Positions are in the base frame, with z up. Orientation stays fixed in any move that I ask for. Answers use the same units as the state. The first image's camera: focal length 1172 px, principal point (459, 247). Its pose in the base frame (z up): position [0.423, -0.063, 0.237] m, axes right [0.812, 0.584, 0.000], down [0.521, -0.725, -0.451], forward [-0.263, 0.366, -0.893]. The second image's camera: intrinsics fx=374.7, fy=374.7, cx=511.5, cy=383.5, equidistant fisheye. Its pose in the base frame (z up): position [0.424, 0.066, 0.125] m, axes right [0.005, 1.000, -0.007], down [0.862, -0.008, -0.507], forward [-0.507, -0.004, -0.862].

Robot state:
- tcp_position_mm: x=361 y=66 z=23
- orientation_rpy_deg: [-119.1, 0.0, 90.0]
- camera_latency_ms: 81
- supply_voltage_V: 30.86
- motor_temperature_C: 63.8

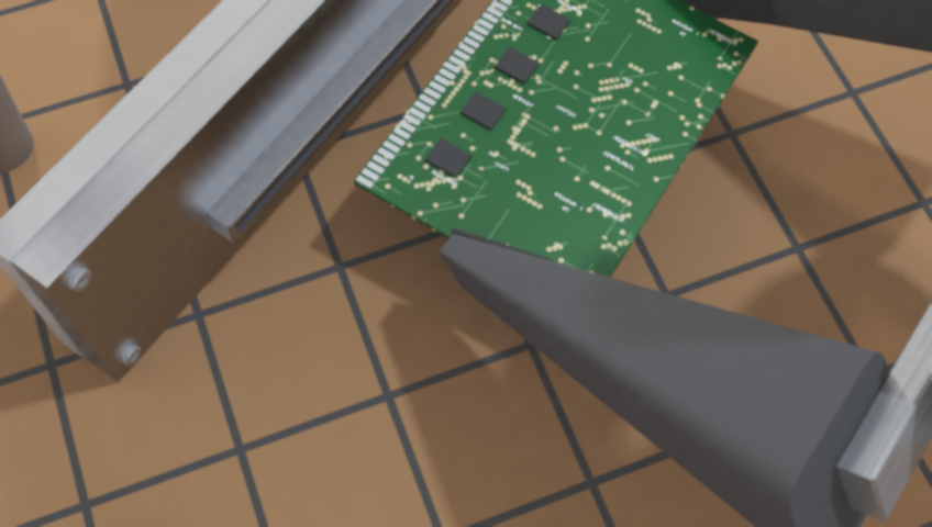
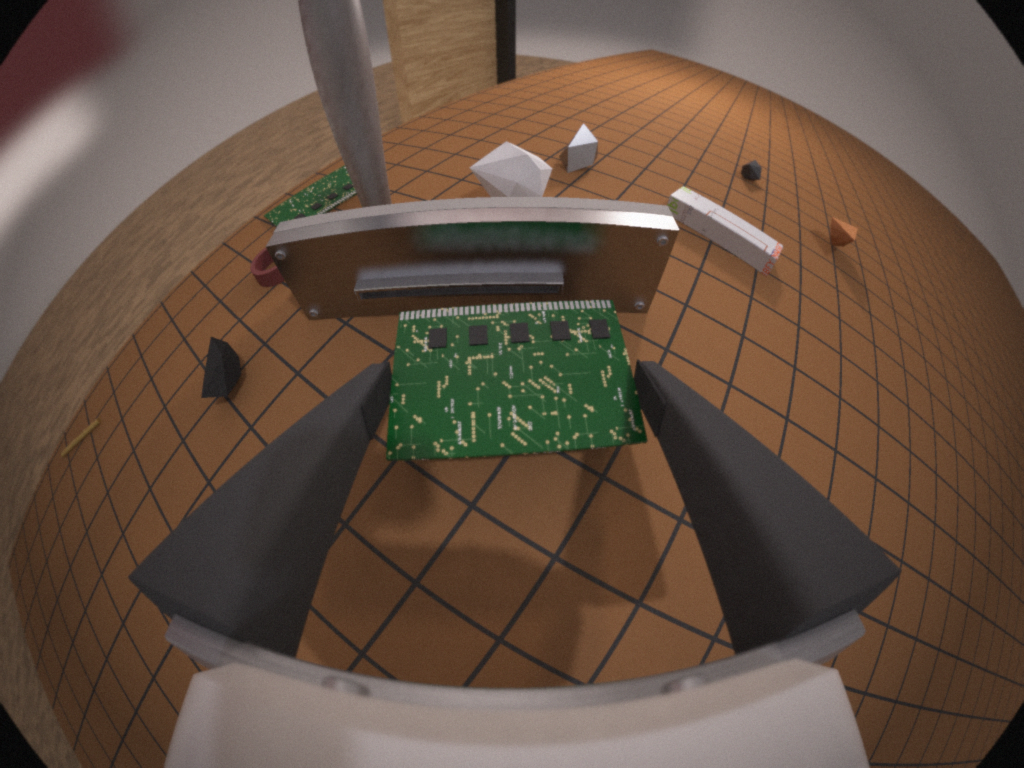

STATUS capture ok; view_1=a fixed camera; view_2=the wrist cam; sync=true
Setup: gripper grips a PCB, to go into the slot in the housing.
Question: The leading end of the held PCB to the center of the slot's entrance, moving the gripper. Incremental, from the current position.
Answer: x=-12 y=-20 z=-4
